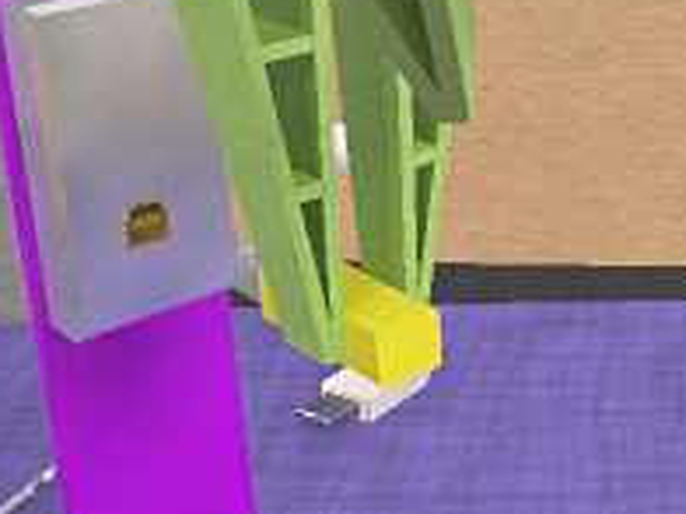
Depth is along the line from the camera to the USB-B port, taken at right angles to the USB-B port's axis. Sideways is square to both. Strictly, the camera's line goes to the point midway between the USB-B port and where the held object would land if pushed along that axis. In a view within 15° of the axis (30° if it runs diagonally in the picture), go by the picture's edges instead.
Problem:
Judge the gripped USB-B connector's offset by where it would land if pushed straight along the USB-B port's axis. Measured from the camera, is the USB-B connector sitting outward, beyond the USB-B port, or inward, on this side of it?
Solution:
Inward

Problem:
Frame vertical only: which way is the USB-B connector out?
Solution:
Toward the top
